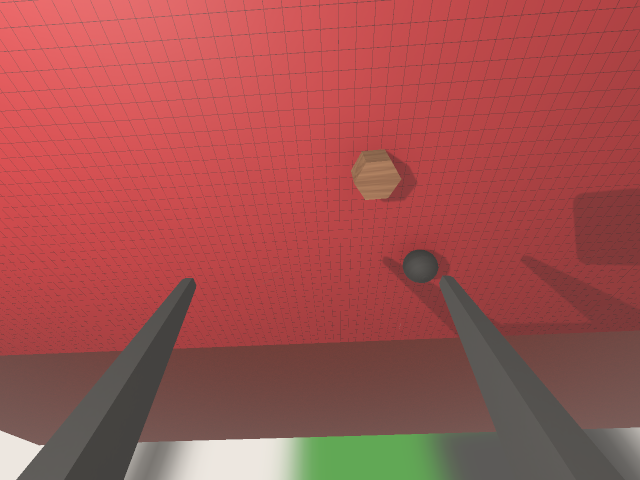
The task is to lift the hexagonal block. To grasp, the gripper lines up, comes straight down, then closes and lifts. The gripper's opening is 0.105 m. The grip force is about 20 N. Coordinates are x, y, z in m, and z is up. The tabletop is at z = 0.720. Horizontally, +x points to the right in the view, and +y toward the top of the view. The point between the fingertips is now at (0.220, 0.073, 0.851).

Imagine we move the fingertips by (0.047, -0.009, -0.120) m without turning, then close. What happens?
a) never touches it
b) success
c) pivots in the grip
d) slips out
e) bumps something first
b

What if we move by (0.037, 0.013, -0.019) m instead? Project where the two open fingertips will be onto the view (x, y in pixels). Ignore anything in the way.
(282, 231) and (513, 229)

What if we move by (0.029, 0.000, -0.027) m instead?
(271, 240) and (476, 239)

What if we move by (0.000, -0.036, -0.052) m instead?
(239, 260) and (396, 259)

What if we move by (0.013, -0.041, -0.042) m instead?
(257, 275) and (417, 273)
